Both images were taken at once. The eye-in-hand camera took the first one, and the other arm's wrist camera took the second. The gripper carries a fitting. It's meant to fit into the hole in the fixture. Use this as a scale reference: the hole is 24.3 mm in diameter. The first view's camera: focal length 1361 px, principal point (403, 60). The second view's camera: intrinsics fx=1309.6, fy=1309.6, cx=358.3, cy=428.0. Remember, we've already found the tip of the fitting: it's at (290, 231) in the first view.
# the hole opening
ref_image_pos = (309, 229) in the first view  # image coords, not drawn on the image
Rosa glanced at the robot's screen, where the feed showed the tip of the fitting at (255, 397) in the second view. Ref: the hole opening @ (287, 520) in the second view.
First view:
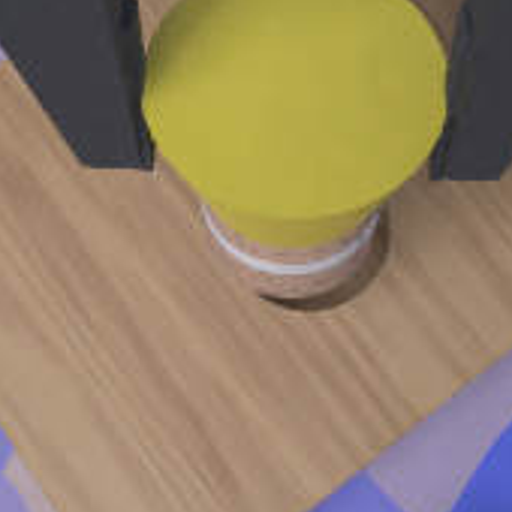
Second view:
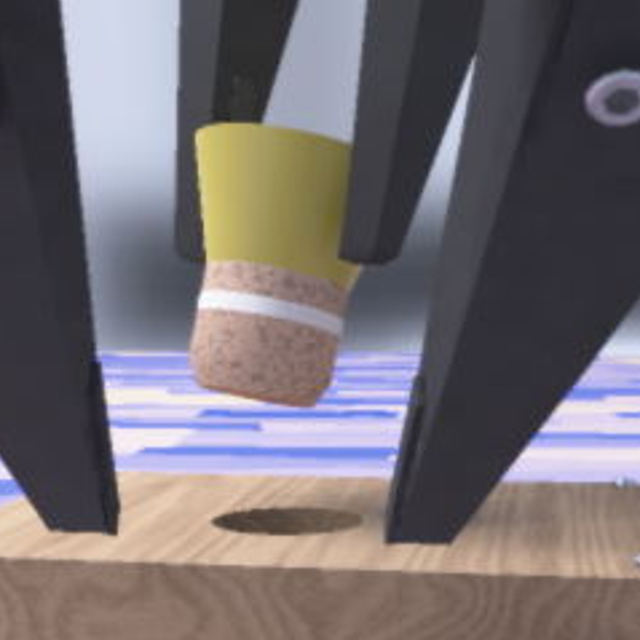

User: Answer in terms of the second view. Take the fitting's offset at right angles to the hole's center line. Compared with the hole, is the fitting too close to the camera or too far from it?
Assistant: Too close
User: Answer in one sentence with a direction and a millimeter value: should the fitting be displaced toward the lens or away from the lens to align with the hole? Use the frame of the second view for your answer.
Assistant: It should be displaced 0.7 mm away from the lens.
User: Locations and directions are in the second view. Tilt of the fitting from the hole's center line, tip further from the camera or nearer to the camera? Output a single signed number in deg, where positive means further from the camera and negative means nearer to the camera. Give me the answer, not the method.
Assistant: -9
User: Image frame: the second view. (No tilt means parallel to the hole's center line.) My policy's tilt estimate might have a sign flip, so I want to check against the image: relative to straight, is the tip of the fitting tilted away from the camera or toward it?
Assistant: The tip is tilted toward the camera.
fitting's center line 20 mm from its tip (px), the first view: (293, 159)
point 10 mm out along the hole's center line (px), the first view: (310, 215)
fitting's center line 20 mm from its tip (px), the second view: (279, 272)
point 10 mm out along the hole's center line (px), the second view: (287, 458)
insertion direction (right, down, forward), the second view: [0.00, 0.99, 0.11]
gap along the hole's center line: 19.8 mm
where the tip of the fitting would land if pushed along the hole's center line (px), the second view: (256, 521)
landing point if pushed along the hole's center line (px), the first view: (290, 257)
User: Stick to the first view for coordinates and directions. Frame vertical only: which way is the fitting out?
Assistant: Toward the bottom
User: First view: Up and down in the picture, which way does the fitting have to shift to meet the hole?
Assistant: Up
